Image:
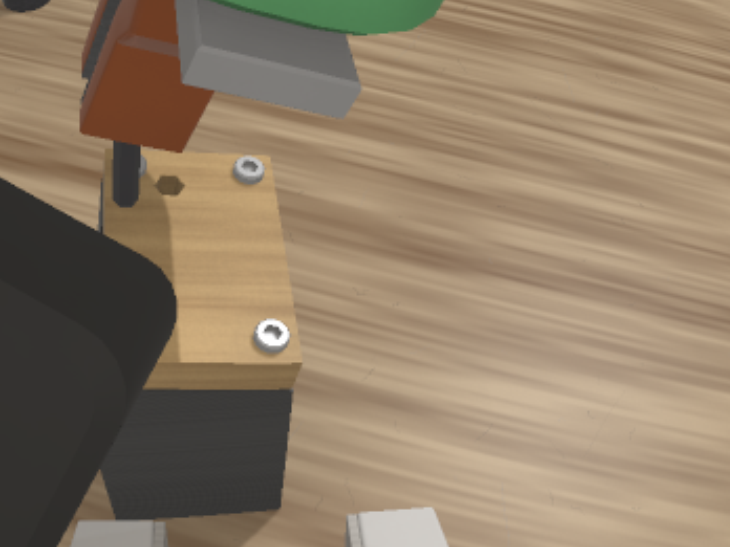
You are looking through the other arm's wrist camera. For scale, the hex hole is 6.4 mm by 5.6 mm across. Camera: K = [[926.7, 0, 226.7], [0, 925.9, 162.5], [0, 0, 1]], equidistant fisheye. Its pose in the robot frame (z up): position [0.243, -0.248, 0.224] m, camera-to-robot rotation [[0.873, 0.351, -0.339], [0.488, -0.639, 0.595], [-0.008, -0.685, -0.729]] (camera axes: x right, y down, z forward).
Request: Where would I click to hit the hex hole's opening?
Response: [169, 184]
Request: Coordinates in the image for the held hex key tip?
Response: [125, 200]
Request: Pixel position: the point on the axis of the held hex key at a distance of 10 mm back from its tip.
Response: [126, 163]
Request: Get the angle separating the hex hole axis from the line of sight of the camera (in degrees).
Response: 43 degrees
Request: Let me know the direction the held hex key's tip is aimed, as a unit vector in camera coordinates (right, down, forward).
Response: [-0.09, 0.77, 0.63]
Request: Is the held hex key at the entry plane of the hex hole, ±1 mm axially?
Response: yes
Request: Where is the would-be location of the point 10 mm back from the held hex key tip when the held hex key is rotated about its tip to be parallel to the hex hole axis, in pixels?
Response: [128, 167]
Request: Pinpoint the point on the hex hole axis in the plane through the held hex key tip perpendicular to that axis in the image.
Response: [169, 183]
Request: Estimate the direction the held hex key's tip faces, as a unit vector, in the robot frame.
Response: [-0.02, -0.16, -0.99]
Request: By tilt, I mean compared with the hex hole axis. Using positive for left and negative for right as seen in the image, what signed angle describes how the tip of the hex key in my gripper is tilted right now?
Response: -4°
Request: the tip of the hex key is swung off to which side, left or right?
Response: right
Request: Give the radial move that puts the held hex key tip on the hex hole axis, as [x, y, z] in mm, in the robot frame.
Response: [4.9, 9.6, -1.5]
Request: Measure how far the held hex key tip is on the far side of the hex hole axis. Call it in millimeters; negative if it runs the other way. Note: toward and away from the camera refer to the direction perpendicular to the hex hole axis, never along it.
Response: -6
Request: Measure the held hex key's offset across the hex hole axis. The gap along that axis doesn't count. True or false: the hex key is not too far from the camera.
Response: True
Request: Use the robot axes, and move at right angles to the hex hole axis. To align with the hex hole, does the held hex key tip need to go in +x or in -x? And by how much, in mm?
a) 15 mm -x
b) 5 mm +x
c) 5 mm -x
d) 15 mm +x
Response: b
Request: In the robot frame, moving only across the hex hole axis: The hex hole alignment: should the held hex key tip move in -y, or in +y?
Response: +y
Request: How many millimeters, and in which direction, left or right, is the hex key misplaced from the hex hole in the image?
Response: 9 mm, left
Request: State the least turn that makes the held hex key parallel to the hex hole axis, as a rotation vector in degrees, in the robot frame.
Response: [4, 6, -1]
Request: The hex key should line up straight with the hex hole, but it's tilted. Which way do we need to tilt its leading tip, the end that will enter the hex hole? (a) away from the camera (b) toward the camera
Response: a
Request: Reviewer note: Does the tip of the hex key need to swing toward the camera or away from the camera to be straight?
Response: The tip needs to swing 6° away from the camera.
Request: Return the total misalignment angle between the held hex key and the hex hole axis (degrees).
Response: 7 degrees
